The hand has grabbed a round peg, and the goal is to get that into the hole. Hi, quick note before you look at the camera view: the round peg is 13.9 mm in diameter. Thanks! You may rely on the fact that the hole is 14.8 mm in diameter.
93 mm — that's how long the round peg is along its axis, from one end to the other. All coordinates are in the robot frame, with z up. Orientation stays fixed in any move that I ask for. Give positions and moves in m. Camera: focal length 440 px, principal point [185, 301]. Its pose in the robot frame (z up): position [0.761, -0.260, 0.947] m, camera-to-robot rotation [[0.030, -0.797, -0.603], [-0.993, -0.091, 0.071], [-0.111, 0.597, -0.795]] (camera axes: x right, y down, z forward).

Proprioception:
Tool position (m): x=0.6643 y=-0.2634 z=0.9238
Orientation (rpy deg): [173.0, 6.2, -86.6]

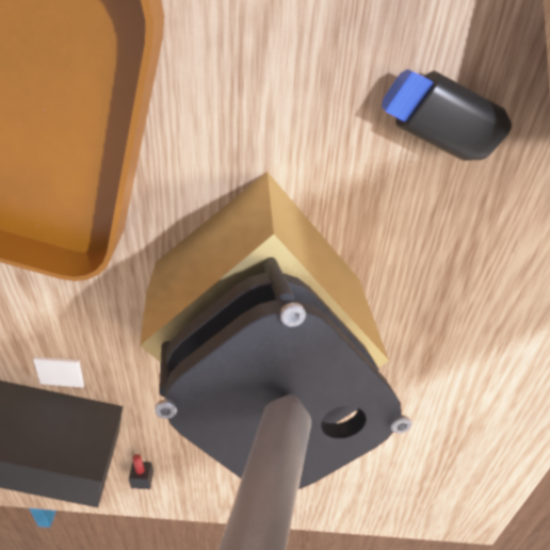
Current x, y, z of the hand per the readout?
x=0.6643 y=-0.2634 z=0.9238
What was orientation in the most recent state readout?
[173.0, 6.2, -86.6]
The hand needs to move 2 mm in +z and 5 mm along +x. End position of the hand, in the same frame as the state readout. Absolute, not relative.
x=0.6693 y=-0.2634 z=0.9258
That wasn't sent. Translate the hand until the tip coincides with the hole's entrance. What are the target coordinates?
x=0.6536 y=-0.2820 z=0.9219
